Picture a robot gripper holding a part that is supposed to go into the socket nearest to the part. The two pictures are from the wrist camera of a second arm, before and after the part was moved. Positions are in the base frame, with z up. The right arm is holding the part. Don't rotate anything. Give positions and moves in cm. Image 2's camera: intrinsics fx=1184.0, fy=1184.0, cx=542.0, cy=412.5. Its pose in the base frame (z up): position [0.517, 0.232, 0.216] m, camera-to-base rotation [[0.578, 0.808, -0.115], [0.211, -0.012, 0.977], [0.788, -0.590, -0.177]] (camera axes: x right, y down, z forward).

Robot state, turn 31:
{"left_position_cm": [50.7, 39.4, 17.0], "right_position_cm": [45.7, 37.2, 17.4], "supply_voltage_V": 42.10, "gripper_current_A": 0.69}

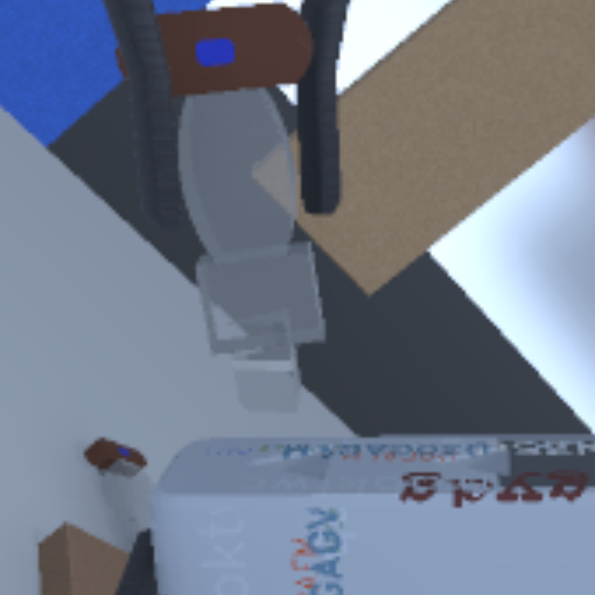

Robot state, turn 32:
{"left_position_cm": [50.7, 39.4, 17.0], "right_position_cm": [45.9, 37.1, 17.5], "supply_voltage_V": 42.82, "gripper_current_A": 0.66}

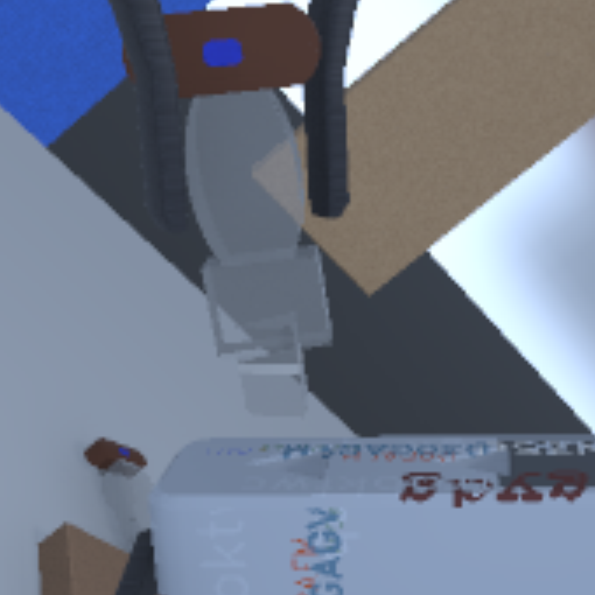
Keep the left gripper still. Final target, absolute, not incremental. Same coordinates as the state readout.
[50.7, 39.4, 17.0]

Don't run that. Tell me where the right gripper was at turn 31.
[45.7, 37.2, 17.4]

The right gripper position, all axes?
[45.9, 37.1, 17.5]
